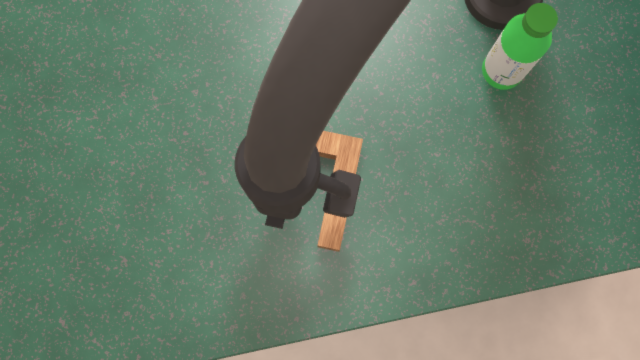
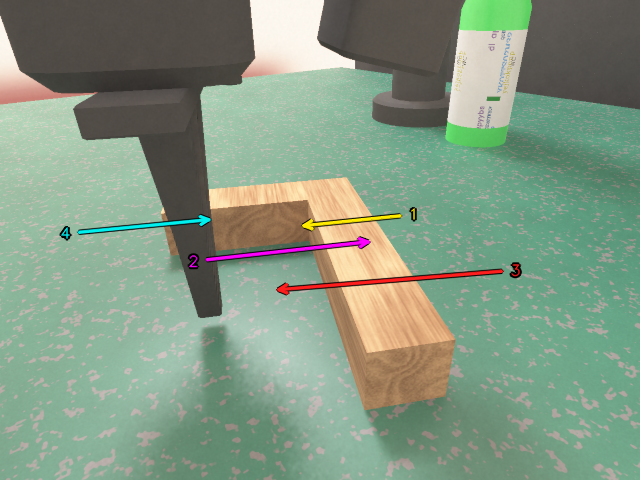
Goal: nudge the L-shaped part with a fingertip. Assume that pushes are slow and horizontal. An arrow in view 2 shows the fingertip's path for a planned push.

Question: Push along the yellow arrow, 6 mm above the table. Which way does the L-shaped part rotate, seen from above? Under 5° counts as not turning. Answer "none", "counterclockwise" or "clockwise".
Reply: counterclockwise
